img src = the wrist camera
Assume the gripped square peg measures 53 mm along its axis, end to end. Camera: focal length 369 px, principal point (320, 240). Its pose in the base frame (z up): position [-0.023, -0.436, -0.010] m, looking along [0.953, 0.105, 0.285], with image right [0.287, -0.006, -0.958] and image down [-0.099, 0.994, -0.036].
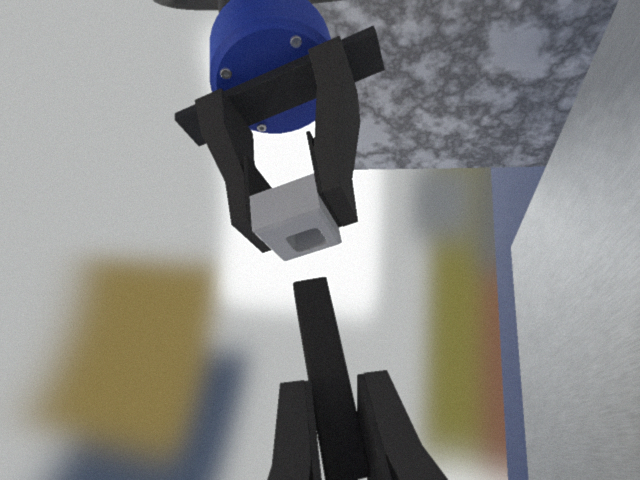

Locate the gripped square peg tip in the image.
(309, 286)

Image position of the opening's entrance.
(306, 240)

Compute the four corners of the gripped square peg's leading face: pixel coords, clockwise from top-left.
(292, 281), (327, 275), (326, 290), (293, 295)

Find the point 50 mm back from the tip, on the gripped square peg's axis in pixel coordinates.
(344, 464)

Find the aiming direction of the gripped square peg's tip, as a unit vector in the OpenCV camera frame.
[-0.19, -0.84, 0.51]

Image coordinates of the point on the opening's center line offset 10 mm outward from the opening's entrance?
(310, 265)

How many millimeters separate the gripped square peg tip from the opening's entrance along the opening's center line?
19.6 mm

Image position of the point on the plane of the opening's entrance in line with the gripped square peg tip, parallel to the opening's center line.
(301, 235)

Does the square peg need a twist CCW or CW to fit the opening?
It needs a 21° twist CCW.

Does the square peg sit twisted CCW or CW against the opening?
It sits twisted 21° CW.

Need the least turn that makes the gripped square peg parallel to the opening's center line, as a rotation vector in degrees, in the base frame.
[1, 1, 1]

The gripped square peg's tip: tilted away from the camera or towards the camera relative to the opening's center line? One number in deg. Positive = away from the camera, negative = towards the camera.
-1

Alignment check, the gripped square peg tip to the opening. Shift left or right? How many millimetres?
Right, 1.4 mm

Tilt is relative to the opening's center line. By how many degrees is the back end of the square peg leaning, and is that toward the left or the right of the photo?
2°, toward the right.

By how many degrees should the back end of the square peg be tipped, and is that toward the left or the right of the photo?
2°, toward the left.

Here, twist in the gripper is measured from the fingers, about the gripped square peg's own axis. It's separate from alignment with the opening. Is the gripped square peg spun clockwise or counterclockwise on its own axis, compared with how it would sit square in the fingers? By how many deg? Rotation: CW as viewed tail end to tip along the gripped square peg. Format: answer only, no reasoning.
0 degrees

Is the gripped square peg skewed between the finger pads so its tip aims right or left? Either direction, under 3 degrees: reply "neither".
Left

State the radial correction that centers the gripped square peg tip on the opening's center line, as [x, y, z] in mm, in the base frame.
[3.7, 2.3, -0.6]

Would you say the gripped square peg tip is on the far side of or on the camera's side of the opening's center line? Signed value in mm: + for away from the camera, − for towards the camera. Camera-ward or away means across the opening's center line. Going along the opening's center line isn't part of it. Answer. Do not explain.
-4.2

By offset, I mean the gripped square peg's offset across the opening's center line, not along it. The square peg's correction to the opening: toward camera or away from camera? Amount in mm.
Away from camera, 4.2 mm.
